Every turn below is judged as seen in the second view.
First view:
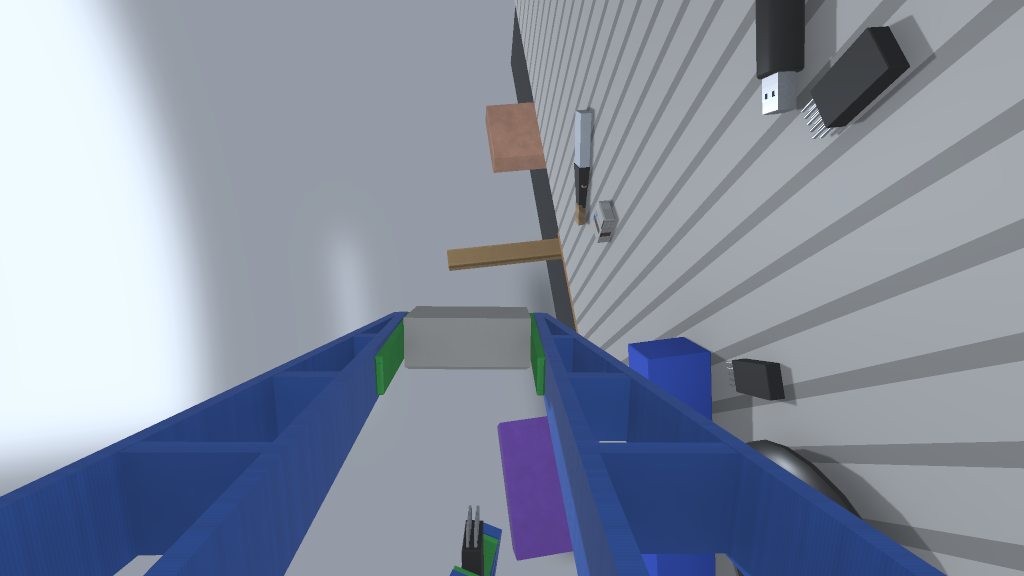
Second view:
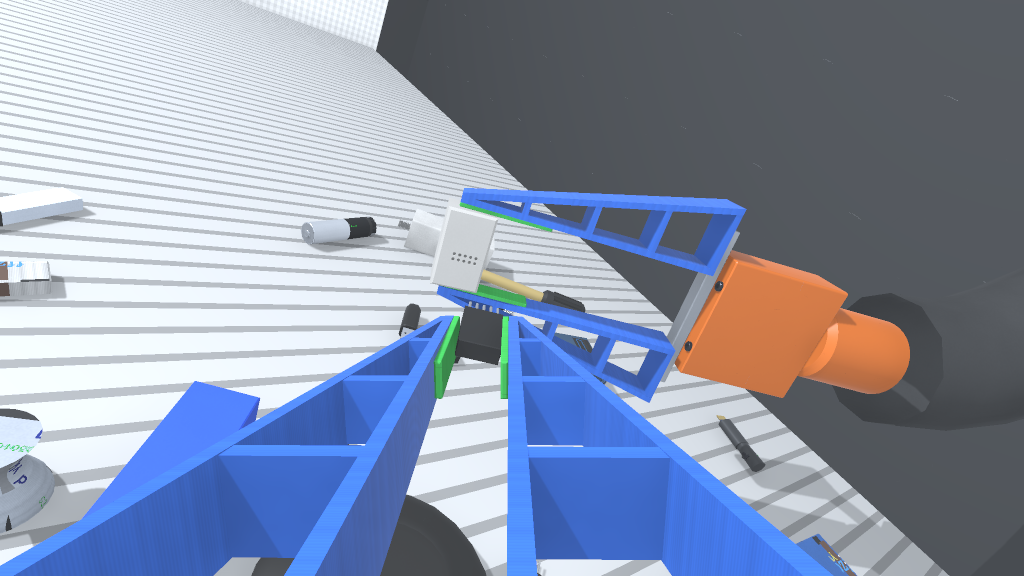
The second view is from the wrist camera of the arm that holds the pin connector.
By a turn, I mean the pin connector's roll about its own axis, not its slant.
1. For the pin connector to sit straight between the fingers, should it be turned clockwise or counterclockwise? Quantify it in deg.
15 degrees counterclockwise
